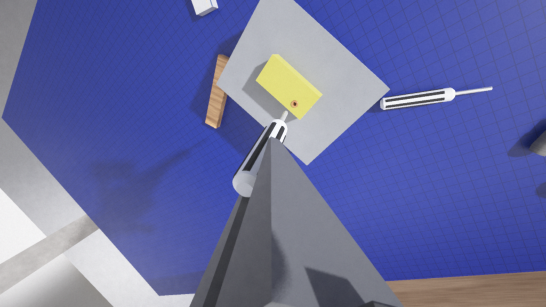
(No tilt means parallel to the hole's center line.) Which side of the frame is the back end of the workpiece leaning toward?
Right
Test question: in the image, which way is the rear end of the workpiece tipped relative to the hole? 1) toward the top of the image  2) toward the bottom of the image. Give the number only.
2
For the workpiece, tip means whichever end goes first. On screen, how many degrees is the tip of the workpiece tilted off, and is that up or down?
6°, up
